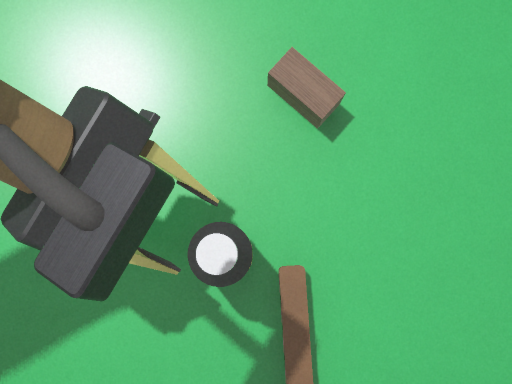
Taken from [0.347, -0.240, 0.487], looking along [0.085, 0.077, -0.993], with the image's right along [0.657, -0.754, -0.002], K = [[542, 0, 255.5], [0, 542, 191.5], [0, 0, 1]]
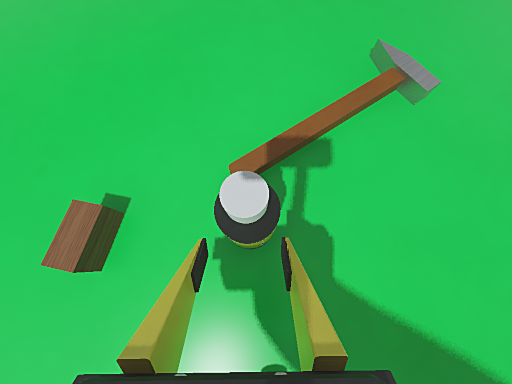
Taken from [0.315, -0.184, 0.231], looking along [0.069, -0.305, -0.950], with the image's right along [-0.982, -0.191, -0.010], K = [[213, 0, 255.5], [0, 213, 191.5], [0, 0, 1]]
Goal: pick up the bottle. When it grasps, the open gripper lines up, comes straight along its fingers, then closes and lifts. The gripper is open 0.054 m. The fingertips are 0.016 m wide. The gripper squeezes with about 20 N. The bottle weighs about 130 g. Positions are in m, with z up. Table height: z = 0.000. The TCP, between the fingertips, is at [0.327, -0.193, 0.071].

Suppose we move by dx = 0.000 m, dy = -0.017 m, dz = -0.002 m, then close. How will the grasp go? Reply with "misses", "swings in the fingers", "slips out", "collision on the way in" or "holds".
holds

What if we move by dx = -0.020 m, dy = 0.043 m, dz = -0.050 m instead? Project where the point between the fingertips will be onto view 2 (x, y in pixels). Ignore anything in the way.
[259, 304]

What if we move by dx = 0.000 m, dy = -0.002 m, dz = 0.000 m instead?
[244, 243]

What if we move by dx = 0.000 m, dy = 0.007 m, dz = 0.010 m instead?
[241, 254]

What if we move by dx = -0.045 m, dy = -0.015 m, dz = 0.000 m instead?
[307, 236]
